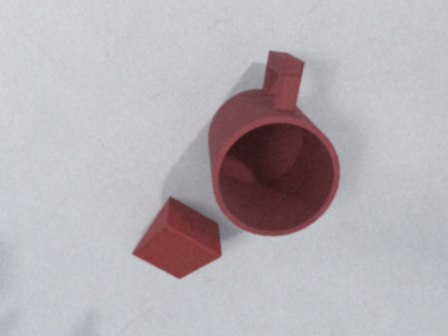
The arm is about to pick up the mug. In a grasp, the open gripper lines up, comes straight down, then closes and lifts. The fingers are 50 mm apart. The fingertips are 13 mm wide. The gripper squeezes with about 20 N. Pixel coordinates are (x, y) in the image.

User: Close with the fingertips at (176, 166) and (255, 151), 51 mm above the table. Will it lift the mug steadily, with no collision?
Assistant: Yes.
